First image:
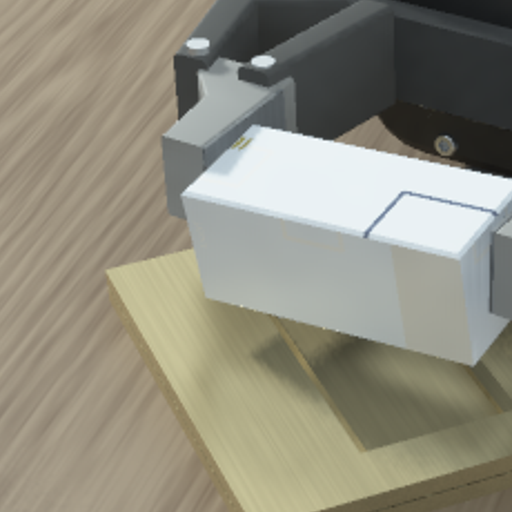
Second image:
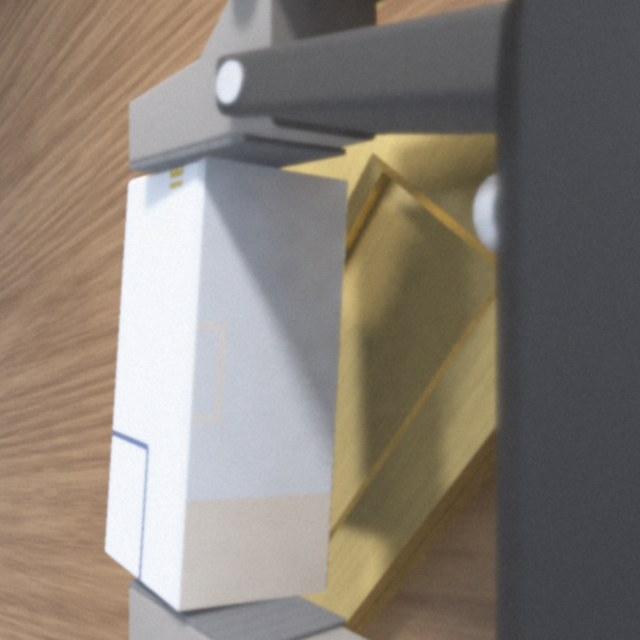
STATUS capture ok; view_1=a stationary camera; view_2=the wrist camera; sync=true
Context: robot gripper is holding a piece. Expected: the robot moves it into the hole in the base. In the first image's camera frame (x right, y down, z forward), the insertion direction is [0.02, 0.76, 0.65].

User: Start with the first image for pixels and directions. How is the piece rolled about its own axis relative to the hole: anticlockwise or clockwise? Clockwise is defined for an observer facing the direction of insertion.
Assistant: anticlockwise
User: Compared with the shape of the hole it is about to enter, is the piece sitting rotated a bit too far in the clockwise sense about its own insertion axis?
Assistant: No
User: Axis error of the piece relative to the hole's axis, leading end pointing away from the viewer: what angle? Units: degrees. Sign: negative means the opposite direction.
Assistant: 3
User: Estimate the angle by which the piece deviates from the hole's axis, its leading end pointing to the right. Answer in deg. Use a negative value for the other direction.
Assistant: 5
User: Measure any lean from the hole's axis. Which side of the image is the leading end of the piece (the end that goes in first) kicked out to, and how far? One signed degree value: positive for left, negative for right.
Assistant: -5°
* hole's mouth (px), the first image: x=373, y=337
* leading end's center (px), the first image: x=369, y=296
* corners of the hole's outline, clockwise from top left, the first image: x=252, y=275, x=378, y=243, x=504, y=405, x=366, y=444
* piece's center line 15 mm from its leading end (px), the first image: x=357, y=229
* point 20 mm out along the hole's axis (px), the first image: x=368, y=247
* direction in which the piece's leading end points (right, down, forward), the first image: [0.11, 0.72, 0.68]
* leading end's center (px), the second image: x=291, y=376
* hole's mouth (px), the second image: x=336, y=375
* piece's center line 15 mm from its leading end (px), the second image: x=206, y=373
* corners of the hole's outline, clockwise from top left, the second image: x=374, y=169, x=494, y=273, x=302, y=561, x=230, y=443
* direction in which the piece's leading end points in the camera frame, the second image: [0.89, 0.07, 0.45]
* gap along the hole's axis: 9.4 mm
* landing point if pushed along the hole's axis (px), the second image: x=336, y=373
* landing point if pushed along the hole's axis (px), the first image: x=371, y=337
